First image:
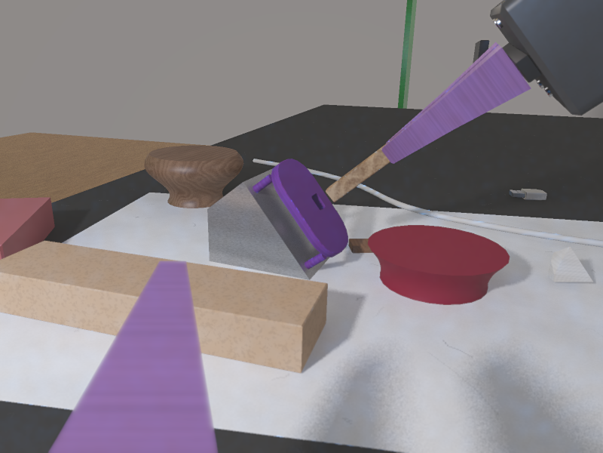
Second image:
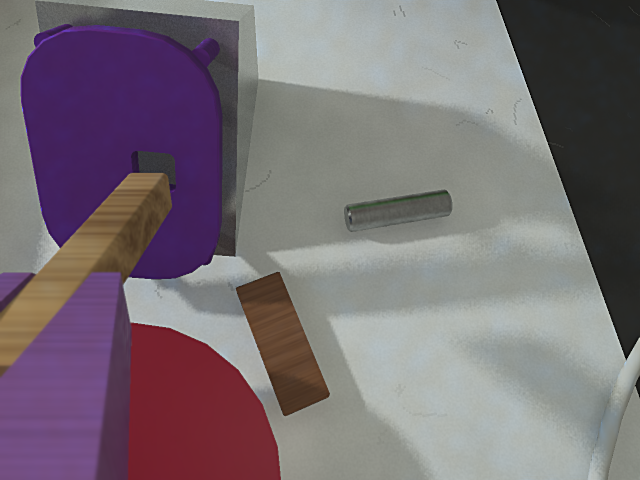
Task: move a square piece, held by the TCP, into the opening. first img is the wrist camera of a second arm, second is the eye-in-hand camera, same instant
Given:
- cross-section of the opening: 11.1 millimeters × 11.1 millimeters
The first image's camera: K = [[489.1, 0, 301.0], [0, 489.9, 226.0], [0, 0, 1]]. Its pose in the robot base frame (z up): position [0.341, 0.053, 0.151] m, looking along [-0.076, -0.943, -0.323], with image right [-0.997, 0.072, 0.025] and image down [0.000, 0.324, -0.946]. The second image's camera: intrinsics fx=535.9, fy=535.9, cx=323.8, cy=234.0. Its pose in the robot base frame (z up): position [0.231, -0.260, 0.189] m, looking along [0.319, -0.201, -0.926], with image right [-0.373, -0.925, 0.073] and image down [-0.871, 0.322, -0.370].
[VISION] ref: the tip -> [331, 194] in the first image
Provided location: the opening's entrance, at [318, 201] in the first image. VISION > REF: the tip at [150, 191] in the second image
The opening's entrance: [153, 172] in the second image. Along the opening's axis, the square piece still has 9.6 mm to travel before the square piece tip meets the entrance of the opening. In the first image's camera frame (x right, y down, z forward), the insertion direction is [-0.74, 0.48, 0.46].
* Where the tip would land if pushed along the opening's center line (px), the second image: [161, 175]
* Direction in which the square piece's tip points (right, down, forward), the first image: [-0.72, 0.52, 0.47]
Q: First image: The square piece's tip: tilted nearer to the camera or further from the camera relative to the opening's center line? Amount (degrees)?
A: 0°
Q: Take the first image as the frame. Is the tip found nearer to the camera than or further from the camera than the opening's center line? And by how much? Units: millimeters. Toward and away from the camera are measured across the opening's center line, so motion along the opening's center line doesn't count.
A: 1.8 mm further
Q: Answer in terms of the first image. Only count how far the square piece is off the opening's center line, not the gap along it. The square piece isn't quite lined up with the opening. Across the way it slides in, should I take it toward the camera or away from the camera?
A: toward
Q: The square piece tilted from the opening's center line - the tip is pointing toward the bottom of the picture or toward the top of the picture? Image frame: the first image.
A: Down
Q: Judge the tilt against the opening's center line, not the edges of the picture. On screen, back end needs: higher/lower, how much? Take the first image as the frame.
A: Lower, 3°
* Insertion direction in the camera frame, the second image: [0.00, -0.49, 0.87]
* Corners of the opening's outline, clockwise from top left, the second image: [130, 150], [174, 154], [176, 193], [134, 189]
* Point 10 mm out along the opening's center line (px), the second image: [142, 188]
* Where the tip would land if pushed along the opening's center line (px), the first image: [320, 202]
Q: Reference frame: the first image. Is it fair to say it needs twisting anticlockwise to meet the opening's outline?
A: No
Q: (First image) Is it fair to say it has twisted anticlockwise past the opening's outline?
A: Yes
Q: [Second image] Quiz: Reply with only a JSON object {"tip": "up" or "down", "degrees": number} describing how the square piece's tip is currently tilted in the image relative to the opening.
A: {"tip": "down", "degrees": 3}
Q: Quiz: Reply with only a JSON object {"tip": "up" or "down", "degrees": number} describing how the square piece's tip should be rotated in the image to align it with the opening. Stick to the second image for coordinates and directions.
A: {"tip": "up", "degrees": 3}
